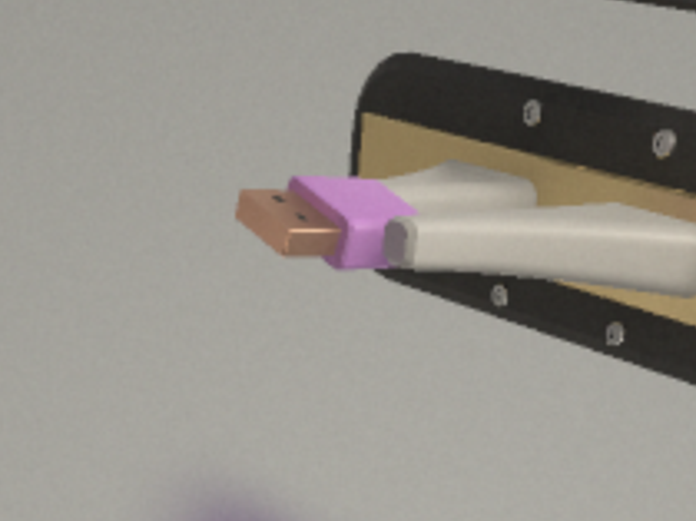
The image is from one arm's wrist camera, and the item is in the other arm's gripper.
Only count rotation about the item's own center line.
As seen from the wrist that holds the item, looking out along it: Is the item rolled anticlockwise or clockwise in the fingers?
anticlockwise
